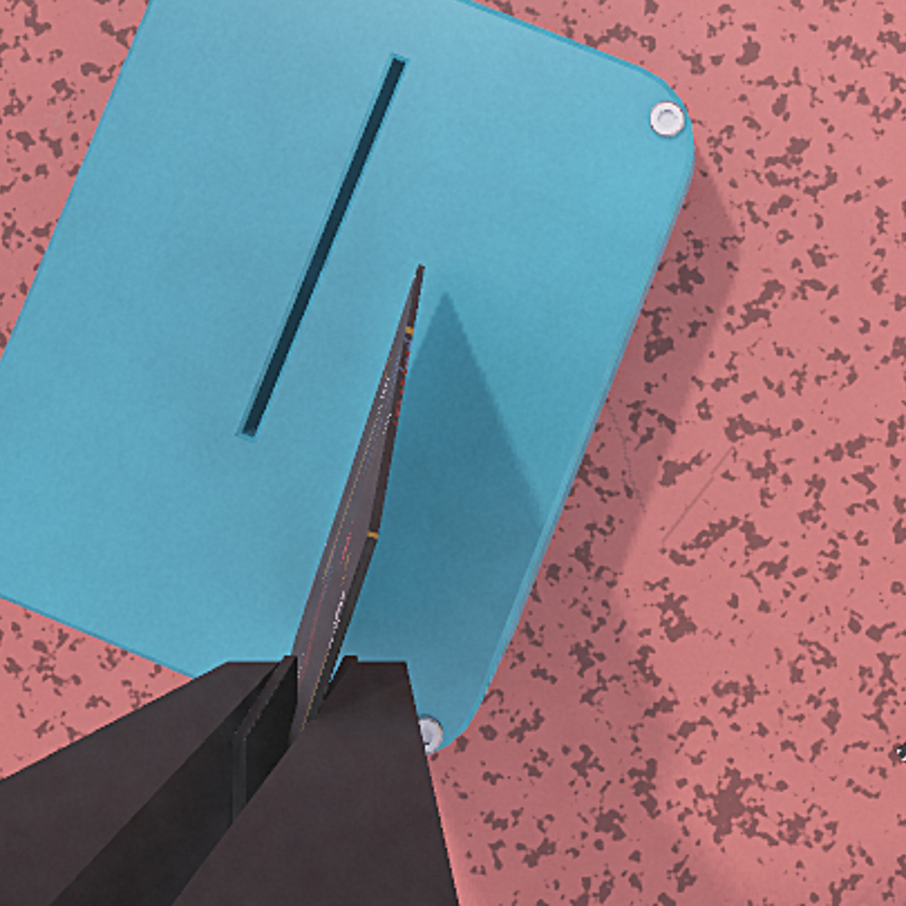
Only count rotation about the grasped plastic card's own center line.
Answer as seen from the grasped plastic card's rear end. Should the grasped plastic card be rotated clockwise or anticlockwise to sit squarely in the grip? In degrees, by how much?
Anticlockwise, 18.9 deg
